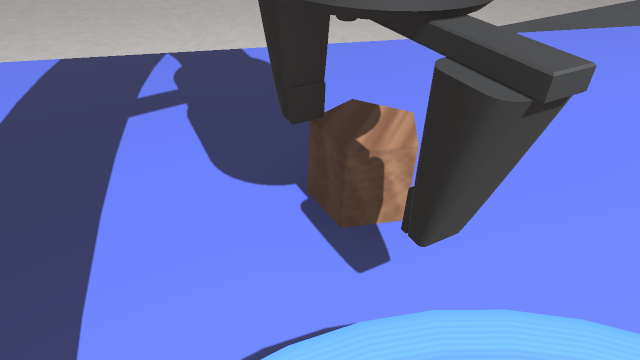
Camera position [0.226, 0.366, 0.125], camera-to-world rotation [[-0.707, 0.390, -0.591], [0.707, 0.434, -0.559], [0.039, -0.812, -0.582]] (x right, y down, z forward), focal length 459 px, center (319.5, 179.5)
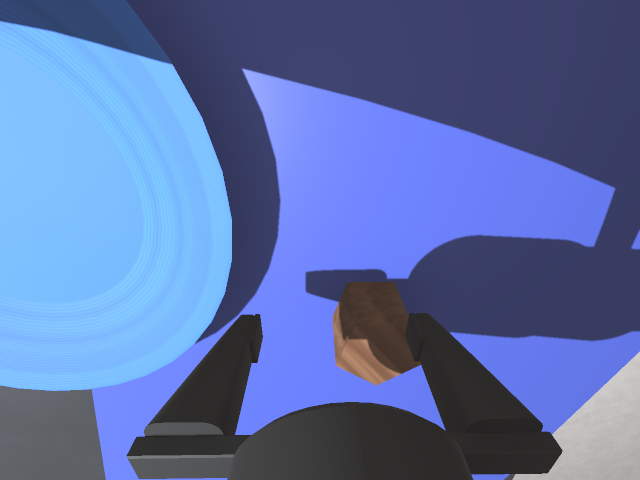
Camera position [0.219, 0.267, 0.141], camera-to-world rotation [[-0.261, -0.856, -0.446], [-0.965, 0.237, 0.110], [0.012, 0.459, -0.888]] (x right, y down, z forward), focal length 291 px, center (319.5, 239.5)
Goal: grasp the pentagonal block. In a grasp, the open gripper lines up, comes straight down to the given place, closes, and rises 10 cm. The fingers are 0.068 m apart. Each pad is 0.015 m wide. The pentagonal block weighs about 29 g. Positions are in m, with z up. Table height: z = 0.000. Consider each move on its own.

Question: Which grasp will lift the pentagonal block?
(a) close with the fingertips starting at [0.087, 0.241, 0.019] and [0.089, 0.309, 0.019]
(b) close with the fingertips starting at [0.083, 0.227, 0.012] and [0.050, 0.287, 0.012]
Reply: (a)

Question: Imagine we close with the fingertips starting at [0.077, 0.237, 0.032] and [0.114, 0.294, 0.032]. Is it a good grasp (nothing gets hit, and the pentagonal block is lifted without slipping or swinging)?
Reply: Yes

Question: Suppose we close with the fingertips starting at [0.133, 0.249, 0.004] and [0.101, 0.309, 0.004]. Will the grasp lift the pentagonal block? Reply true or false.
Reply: false

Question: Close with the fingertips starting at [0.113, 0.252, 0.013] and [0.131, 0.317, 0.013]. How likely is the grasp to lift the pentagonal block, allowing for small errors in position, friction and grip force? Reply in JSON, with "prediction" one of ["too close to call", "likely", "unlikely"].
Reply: {"prediction": "unlikely"}

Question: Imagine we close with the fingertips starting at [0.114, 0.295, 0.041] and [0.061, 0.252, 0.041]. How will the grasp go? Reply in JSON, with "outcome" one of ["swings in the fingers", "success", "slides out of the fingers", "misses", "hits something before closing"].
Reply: {"outcome": "misses"}

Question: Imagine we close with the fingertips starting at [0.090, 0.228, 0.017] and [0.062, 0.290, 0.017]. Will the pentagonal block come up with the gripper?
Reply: Yes

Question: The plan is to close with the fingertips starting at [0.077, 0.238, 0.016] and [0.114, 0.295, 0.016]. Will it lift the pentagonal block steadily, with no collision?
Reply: Yes.

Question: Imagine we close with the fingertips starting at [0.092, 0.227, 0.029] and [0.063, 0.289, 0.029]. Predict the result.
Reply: It's held firmly, and lifts cleanly.

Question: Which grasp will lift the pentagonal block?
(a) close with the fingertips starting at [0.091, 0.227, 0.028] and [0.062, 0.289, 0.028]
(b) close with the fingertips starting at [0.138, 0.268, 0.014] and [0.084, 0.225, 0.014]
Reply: (a)
